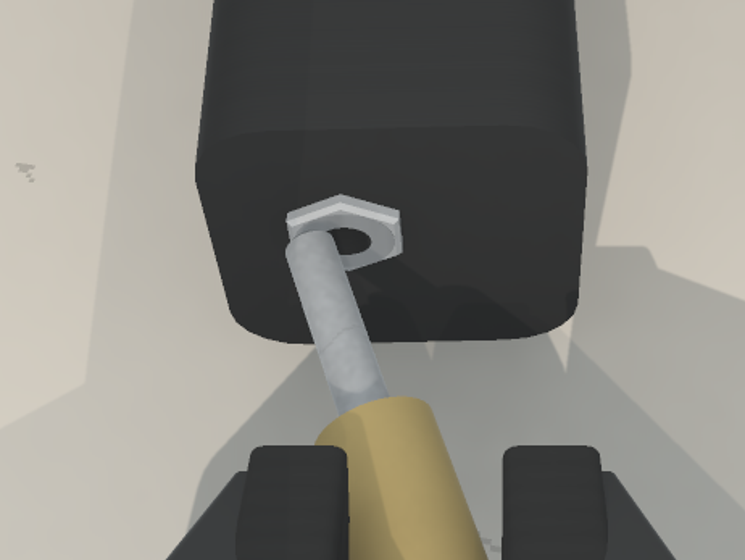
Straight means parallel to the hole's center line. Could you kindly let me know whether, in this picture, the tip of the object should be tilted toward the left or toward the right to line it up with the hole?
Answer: The tip should be tilted toward the right.

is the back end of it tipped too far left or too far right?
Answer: right

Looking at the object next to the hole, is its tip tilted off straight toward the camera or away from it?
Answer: Its tip is tilted off away from the camera.

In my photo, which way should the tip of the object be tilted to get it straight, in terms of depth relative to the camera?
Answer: Toward the camera

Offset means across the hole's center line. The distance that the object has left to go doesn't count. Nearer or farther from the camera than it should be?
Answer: nearer

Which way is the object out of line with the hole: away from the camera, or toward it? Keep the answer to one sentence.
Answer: It is out of line toward the camera.

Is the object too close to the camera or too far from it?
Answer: Too close

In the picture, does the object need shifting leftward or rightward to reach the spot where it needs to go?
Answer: It needs shifting rightward.

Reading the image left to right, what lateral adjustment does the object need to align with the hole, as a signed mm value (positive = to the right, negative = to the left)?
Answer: +3.0 mm
